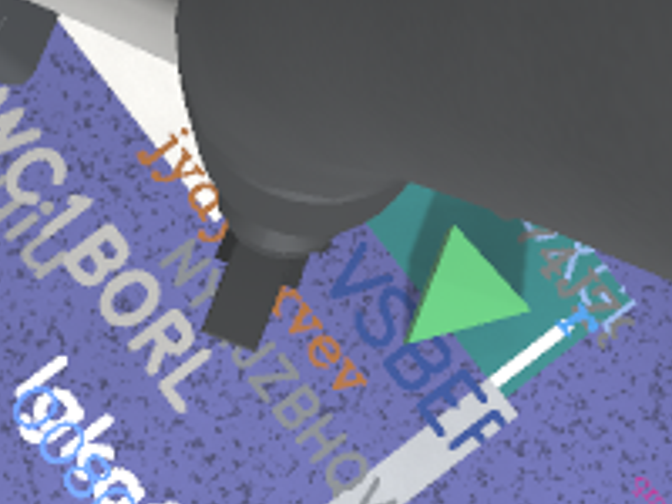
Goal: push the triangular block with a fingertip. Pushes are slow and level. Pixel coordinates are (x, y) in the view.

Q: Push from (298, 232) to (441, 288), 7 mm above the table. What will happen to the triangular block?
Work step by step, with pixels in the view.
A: In the view, it goes mostly right.
The center of mass is at (460, 294).
The push's line passes through the center of mass.
Pushing right, through the center of mass, slides it with almost no turn.
Answer: It slides along with almost no turn.
